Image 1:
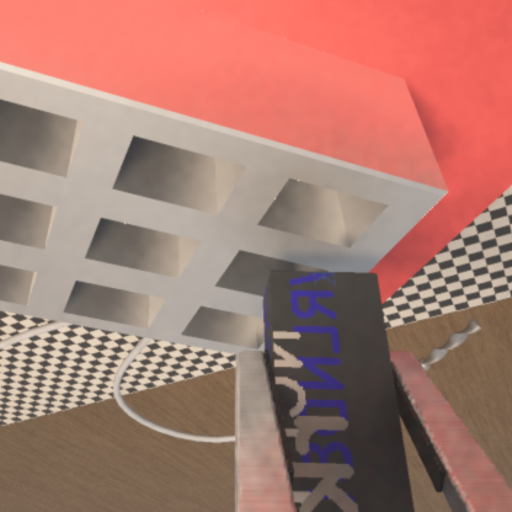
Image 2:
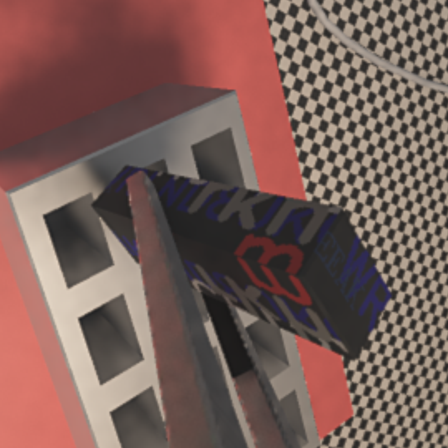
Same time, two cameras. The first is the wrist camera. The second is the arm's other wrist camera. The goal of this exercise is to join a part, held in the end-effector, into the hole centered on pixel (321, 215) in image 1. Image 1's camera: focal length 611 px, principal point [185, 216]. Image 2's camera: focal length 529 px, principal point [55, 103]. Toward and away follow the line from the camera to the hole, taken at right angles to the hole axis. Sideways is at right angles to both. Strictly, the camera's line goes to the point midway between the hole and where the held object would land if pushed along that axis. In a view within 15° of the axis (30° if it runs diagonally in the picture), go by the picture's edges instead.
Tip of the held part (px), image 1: [317, 285]
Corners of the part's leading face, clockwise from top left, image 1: [272, 270], [373, 272], [358, 300], [265, 297]
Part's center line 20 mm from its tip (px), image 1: [324, 362]
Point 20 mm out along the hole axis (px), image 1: [334, 282]
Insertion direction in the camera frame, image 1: [0.00, -0.75, 0.66]
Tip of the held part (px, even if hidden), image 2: [129, 214]
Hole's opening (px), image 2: [79, 240]
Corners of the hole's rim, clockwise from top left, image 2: [42, 215], [91, 191], [114, 265], [67, 289]
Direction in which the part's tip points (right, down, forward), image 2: [-0.49, -0.02, 0.87]
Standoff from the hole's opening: 10 mm
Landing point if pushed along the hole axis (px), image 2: [115, 205]
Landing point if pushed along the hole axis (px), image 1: [311, 255]
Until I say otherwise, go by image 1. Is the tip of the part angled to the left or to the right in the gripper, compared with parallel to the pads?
Right
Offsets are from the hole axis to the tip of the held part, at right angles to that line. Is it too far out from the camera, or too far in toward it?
Too far out from the camera, 15 mm.
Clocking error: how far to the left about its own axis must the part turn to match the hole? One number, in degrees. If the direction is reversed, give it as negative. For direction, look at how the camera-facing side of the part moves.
-20
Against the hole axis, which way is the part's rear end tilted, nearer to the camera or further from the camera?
Further
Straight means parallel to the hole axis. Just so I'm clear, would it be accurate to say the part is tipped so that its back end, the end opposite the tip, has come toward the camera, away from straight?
No
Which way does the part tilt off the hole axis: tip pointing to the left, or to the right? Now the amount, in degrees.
Right, 4 deg
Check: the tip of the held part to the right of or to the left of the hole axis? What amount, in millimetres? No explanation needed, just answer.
Left, 4 mm
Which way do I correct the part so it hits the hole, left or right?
right
